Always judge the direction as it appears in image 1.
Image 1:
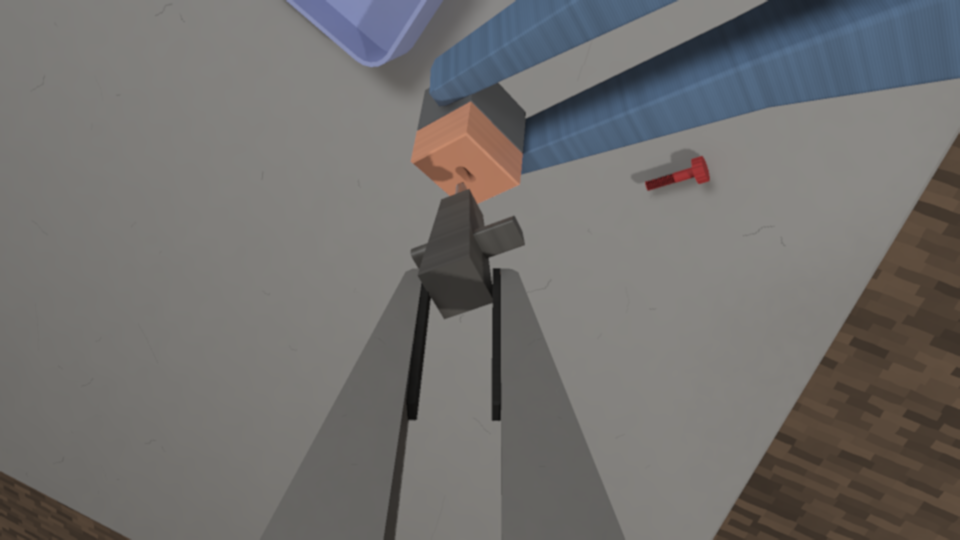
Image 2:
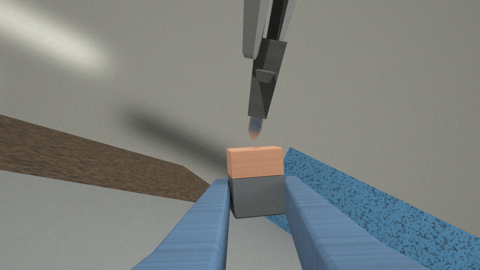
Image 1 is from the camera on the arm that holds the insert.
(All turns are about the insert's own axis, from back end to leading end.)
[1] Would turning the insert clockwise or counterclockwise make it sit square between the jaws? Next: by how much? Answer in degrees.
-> Clockwise, 23.6°
